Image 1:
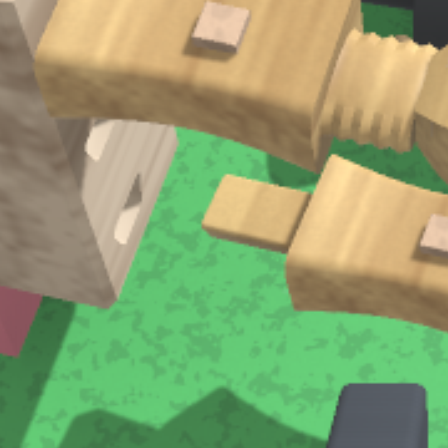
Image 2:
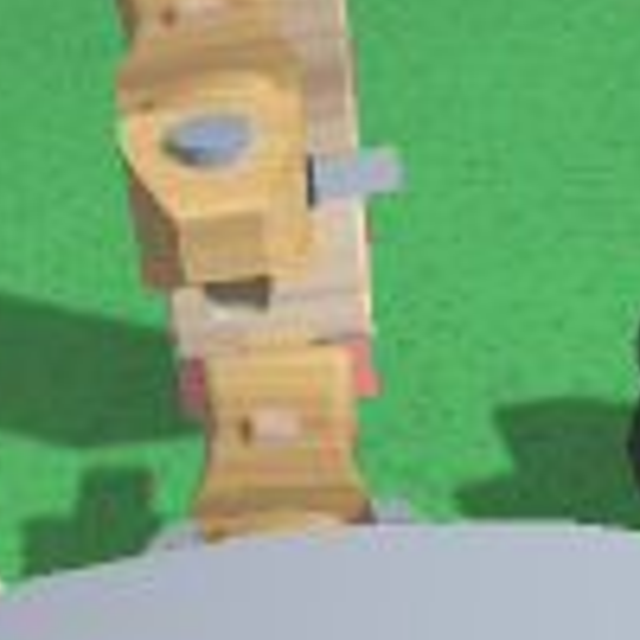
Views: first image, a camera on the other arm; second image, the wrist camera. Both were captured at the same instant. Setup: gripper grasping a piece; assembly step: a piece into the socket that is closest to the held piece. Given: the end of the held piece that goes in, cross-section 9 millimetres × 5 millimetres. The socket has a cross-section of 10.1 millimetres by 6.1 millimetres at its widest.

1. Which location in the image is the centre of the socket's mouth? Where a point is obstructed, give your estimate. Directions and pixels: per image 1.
[129, 213]

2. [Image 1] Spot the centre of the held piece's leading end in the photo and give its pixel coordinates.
[215, 209]

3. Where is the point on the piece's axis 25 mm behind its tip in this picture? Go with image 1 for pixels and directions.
[391, 249]

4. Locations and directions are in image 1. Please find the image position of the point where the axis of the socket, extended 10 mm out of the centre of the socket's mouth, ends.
[201, 228]

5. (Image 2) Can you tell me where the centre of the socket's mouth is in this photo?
[238, 298]

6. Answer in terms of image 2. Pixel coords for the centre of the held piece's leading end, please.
[274, 342]

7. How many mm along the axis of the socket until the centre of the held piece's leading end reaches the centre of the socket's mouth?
10 mm

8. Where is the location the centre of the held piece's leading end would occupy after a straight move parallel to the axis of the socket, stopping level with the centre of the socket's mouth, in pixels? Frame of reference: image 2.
[269, 303]

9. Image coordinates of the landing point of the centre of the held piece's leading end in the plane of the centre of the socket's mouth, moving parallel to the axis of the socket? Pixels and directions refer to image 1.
[141, 193]

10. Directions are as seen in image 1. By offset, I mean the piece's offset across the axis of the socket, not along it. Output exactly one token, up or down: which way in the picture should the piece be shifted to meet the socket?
down

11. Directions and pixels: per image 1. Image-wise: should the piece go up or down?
Down

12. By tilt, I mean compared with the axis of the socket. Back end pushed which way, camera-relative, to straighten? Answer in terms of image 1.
Away from the camera.

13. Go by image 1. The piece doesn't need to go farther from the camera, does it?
No, it doesn't.

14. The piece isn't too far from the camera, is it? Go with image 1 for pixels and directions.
Yes, it is.

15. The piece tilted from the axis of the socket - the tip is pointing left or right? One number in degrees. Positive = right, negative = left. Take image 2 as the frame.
3

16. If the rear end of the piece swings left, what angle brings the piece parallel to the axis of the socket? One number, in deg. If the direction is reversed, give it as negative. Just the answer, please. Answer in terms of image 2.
-3
